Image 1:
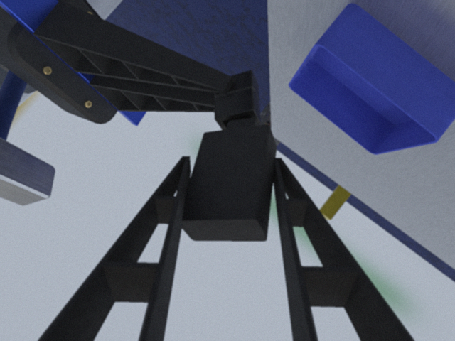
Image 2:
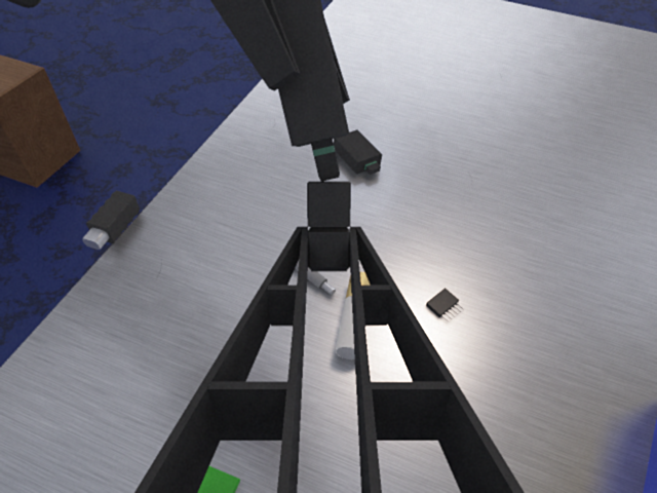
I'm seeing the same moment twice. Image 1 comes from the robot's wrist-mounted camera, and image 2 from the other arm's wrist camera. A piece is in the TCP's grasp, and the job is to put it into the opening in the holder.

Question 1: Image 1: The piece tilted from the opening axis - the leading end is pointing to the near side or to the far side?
far side

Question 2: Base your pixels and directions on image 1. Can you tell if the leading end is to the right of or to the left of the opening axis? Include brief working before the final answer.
Leading end at (243, 123), opening at (237, 121)
Gap along the axis ≈ 1.3 mm
Pushed straight in, it lands at (243, 121)
Its miss has a component of 5.6 px right
Scale that way ≈ 2.24 px/mm
Offset = 5.6 / 2.24 = 2.5 mm
Final answer: right

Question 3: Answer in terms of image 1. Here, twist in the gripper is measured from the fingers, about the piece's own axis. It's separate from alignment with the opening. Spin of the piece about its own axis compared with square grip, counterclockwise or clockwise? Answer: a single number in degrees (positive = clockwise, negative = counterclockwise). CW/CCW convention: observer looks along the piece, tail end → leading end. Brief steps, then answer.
Across its leading end, its midline runs from (231, 124) to (255, 121)
Square in the fingers, that would run from (230, 121) to (256, 124)
So it's rolled about 19° counterclockwise
Final answer: -19

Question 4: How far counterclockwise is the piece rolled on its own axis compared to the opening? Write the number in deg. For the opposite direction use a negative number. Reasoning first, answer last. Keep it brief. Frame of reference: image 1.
Across its leading end, its midline runs from (231, 124) to (255, 121)
Matched to the opening, that would run from (231, 125) to (255, 121)
So it's rolled about 1° clockwise
Final answer: -1

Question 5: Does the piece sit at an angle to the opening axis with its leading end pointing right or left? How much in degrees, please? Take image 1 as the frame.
9° right

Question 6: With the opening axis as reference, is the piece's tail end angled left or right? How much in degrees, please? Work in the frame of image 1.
9° left
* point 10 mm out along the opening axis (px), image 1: (238, 140)
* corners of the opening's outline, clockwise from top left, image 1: (221, 121), (249, 114), (253, 122), (226, 128)
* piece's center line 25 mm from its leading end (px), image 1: (234, 166)
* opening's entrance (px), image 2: (328, 182)
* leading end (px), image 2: (330, 178)
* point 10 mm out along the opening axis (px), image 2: (328, 146)
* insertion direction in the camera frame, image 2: [0.00, 0.99, 0.10]
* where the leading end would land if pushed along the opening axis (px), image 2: (330, 182)

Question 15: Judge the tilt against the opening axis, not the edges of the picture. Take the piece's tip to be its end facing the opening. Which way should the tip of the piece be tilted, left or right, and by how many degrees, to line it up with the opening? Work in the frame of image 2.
Left, 13 degrees

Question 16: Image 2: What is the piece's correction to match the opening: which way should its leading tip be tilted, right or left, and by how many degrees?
Left, 13 degrees
